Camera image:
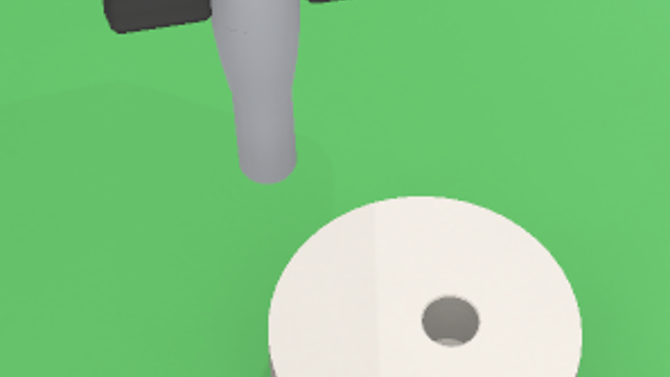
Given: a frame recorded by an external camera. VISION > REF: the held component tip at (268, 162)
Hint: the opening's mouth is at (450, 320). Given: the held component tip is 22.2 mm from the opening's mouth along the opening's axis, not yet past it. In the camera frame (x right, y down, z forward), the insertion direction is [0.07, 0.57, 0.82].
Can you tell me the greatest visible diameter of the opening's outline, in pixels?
57
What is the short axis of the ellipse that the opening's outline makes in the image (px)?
49
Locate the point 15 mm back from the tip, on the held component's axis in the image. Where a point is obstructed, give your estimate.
(260, 77)
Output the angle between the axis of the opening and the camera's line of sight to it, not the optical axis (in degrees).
29
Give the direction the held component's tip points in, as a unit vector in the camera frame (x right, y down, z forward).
[0.08, 0.61, 0.79]
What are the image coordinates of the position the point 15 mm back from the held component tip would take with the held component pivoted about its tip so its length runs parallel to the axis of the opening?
(263, 84)
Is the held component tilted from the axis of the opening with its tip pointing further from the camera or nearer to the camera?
nearer
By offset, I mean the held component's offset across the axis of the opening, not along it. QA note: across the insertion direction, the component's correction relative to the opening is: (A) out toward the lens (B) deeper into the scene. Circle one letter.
A
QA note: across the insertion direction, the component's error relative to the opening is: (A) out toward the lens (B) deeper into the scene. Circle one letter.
B
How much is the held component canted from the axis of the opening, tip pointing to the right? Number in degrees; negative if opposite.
+1
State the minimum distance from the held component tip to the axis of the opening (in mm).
22.0
